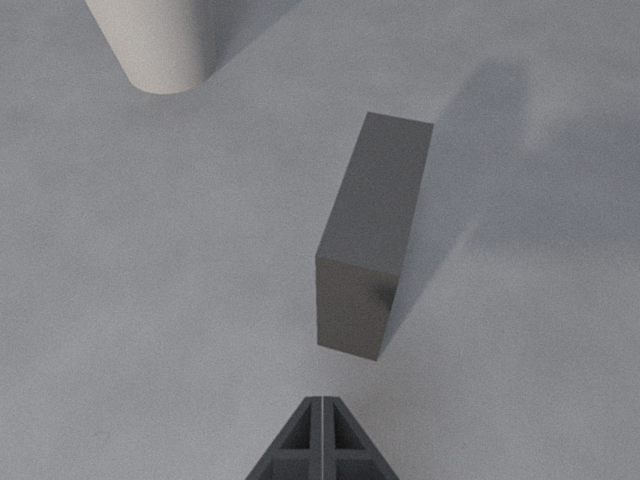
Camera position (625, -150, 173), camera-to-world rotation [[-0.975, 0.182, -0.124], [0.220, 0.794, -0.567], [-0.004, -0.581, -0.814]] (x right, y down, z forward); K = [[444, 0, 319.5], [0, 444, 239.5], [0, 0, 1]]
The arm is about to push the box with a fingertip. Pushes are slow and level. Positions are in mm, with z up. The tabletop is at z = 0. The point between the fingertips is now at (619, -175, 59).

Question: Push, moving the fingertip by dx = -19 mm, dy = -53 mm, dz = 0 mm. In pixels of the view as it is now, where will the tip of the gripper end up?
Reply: (344, 239)

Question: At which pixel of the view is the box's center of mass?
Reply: (372, 241)

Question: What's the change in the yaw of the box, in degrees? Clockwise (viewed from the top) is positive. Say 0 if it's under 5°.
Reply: 6

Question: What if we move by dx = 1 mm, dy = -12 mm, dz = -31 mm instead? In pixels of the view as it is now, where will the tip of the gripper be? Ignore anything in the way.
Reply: (310, 411)

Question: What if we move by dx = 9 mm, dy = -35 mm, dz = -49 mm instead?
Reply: (276, 365)

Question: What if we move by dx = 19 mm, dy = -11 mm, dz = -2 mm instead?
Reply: (240, 401)
